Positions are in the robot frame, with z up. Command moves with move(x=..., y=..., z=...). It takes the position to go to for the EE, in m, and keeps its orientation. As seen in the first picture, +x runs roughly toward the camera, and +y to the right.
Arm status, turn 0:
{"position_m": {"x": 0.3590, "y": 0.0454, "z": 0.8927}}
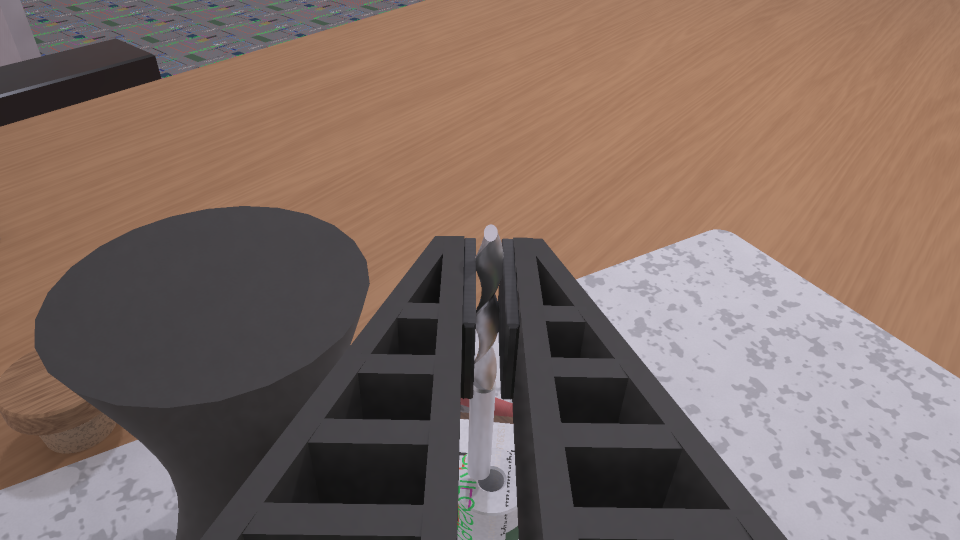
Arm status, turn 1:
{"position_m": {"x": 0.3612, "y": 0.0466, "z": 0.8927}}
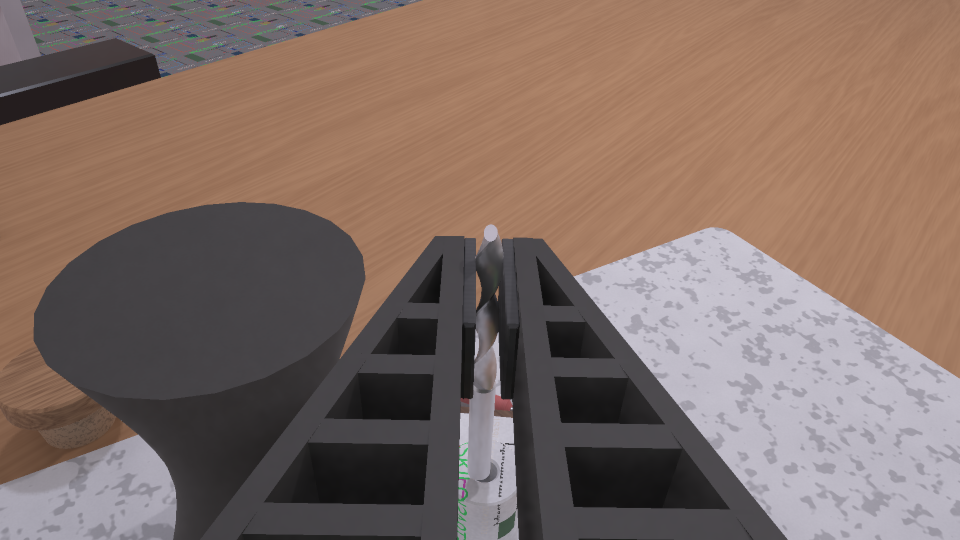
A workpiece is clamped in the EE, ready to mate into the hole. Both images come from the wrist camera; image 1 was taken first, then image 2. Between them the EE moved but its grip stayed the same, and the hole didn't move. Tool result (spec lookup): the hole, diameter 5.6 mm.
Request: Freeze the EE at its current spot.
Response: move(x=0.3612, y=0.0466, z=0.8927)
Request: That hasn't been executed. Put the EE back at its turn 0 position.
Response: move(x=0.3590, y=0.0454, z=0.8927)
